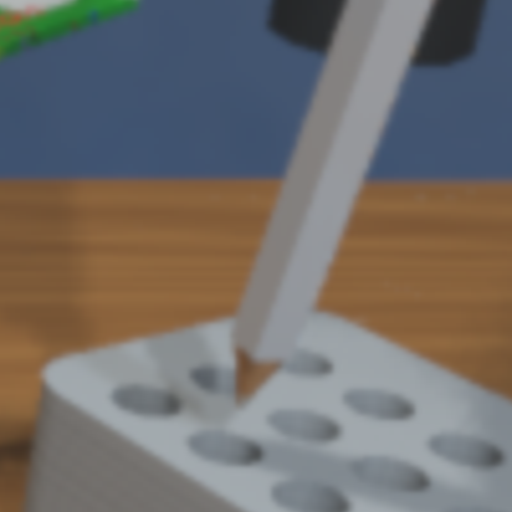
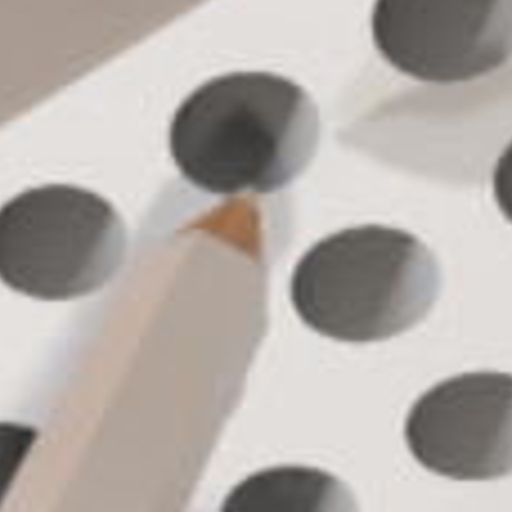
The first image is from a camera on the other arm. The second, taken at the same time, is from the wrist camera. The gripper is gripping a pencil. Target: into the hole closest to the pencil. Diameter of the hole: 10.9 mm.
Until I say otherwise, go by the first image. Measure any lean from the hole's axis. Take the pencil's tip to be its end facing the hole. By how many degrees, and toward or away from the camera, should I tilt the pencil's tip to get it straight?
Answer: 17 degrees, toward the camera.
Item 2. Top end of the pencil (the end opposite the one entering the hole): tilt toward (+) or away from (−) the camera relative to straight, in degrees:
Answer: 17°
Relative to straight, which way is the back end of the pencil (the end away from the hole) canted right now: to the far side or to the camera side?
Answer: Camera side
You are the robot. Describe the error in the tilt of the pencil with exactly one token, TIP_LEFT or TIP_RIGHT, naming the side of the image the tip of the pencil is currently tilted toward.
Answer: TIP_LEFT
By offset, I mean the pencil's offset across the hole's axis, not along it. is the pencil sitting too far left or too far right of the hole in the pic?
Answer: too far right
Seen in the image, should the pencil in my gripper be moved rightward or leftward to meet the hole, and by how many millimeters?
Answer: Leftward, 0.9 mm
